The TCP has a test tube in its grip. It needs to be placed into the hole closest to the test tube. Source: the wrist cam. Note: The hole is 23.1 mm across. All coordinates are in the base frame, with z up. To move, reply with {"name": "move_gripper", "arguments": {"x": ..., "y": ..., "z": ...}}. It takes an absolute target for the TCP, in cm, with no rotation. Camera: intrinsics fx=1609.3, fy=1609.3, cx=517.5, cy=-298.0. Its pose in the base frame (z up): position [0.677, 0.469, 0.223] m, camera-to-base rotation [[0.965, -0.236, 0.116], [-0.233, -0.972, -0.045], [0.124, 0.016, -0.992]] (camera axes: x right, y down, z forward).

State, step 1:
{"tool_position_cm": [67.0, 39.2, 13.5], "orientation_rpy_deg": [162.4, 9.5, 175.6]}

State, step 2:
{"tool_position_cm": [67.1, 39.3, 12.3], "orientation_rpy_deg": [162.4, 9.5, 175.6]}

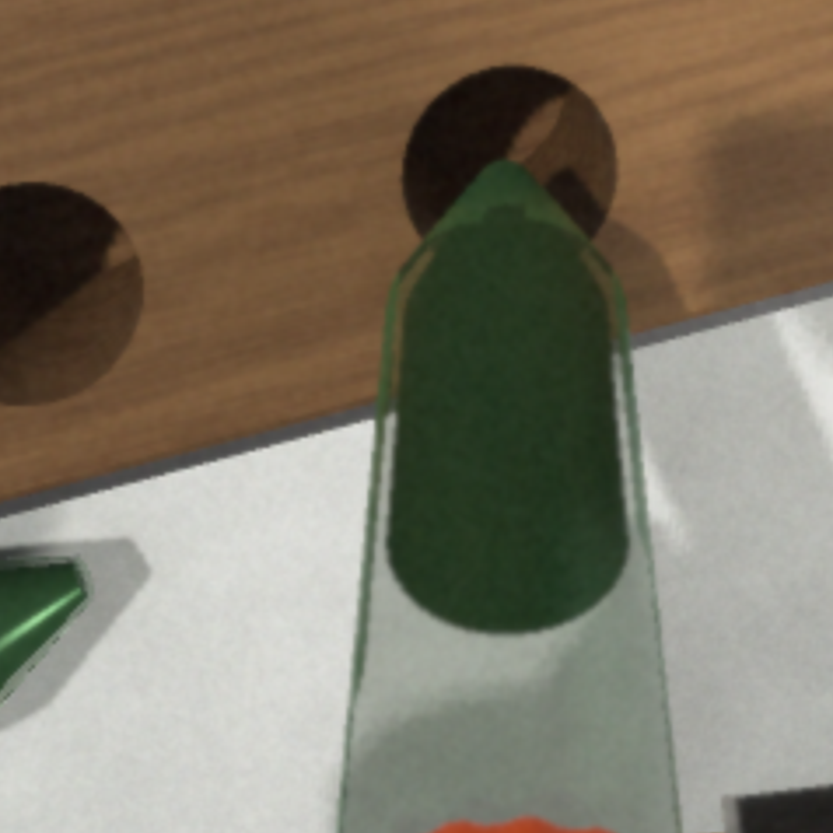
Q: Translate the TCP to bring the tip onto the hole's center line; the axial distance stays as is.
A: {"name": "move_gripper", "arguments": {"x": 67.2, "y": 39.3, "z": 12.3}}
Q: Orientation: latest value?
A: [162.4, 9.5, 175.6]
